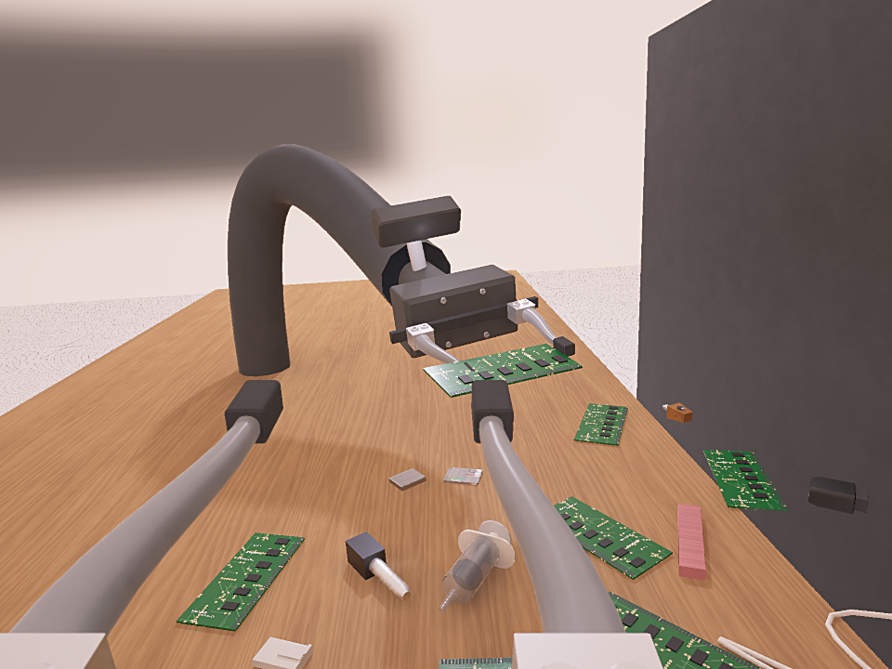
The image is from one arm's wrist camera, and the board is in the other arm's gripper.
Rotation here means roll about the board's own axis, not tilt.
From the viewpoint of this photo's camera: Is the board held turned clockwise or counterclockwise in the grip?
Clockwise
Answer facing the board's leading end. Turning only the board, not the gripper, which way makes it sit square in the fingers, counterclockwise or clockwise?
Counterclockwise
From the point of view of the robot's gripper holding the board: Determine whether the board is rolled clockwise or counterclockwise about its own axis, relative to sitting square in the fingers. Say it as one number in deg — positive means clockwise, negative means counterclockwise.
-6
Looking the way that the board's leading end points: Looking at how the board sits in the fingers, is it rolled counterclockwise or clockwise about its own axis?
Counterclockwise
